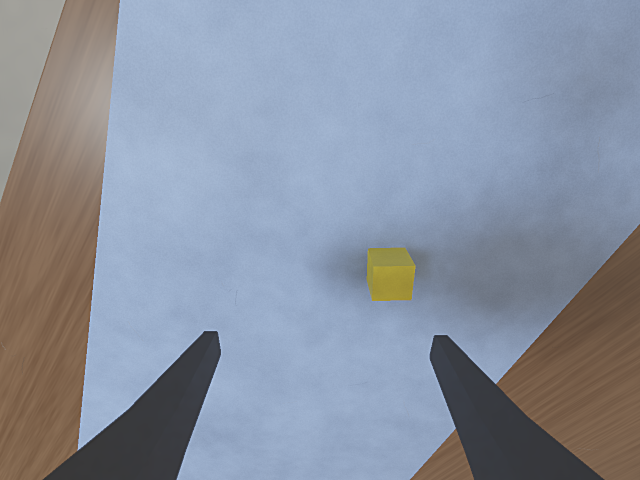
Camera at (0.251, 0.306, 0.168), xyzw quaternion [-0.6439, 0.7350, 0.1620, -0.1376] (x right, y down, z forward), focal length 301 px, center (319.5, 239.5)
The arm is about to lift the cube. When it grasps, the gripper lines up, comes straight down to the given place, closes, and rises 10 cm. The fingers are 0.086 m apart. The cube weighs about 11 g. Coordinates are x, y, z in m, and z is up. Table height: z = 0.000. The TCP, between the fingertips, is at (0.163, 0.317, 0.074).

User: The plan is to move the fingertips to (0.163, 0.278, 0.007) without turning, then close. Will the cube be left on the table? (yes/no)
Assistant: no
